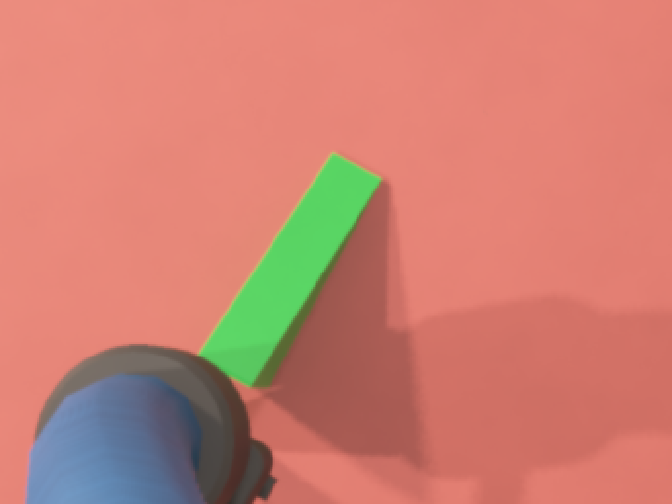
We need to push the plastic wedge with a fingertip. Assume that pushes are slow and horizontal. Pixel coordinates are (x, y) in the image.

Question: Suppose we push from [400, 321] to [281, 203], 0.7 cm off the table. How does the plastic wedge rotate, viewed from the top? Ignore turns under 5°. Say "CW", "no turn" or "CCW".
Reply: CCW
